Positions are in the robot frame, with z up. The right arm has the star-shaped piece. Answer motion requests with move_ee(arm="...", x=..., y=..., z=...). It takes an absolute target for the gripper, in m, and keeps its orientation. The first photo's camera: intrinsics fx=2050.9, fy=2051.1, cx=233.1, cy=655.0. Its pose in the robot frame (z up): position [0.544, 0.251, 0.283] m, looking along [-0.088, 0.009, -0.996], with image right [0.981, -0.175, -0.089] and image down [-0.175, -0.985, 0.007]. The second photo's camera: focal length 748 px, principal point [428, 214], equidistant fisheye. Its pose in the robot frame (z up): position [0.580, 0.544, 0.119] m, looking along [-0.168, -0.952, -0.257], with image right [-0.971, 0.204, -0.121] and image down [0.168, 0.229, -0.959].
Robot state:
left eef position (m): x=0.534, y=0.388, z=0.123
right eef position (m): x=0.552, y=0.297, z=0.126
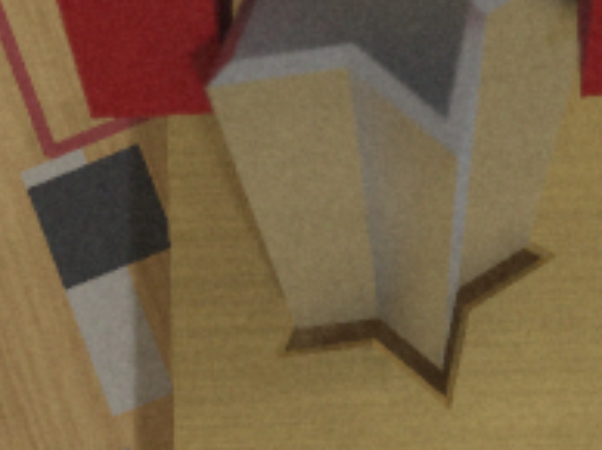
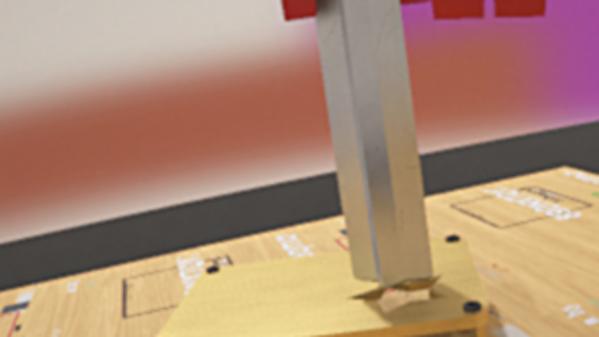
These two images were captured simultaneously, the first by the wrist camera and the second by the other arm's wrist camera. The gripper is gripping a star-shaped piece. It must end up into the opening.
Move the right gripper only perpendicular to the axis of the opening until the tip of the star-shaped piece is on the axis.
move_ee(arm="right", x=0.552, y=0.297, z=0.126)
